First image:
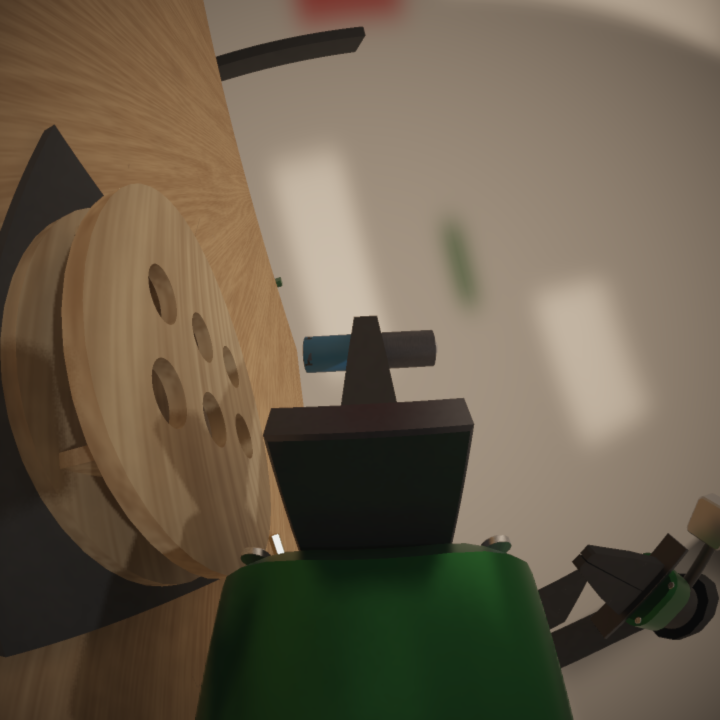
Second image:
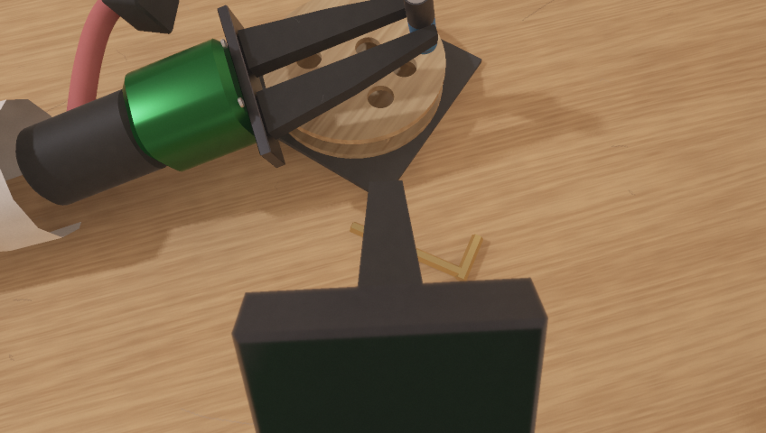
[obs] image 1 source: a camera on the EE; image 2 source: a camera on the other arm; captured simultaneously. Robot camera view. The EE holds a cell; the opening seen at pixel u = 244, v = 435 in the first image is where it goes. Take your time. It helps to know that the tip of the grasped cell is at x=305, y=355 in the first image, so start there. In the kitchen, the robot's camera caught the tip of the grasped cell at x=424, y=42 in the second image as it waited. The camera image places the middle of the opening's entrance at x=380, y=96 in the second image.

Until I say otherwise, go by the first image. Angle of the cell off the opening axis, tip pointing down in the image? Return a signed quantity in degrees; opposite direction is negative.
-13
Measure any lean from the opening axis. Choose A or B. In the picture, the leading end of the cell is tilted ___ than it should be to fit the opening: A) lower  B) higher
B
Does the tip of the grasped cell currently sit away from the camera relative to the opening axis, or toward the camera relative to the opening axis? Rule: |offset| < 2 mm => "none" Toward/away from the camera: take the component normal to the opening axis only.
Away
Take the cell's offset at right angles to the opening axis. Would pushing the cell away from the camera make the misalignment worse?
Yes
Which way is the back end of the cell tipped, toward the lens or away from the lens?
Toward the lens
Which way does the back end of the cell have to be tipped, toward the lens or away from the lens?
Away from the lens
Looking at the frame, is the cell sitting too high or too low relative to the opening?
Too high
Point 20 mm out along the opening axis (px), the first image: x=299, y=420
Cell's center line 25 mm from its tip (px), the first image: x=369, y=351
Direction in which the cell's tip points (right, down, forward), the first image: [-1.00, 0.06, 0.02]
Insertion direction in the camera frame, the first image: [-0.96, 0.28, -0.08]
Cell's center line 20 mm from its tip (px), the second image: x=421, y=24
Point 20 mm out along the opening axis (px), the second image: x=380, y=76
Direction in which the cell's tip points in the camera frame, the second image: [0.16, 0.18, 0.97]
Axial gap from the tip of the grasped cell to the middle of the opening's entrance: 27 mm
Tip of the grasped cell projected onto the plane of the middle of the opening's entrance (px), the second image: x=421, y=73
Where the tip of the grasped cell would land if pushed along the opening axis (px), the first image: x=240, y=374
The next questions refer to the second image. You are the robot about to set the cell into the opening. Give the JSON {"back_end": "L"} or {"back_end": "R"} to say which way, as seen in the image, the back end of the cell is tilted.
{"back_end": "L"}
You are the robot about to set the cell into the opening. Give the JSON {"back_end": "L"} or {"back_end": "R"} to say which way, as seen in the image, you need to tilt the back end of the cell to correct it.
{"back_end": "R"}
